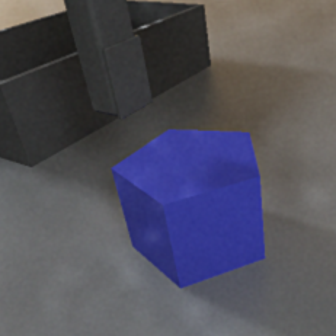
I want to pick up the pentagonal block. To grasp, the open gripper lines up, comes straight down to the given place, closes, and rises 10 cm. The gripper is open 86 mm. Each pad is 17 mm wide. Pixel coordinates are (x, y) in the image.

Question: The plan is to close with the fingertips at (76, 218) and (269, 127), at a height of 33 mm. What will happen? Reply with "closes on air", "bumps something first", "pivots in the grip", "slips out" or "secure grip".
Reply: secure grip
